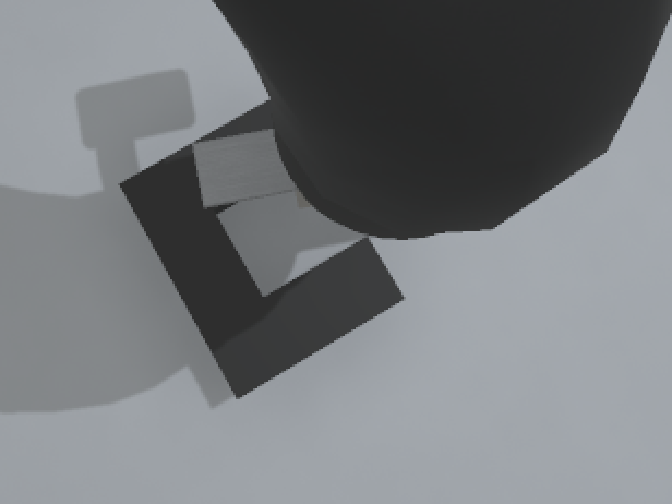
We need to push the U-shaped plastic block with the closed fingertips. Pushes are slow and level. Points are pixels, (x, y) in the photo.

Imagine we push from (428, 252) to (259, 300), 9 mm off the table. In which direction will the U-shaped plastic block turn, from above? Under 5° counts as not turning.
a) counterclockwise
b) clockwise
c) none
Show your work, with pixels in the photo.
In the photo, it goes mostly left.
The center of mass is at (248, 248).
The push's line passes below the center of mass.
Pushing left, below the center of mass, turns it clockwise.
Answer: b
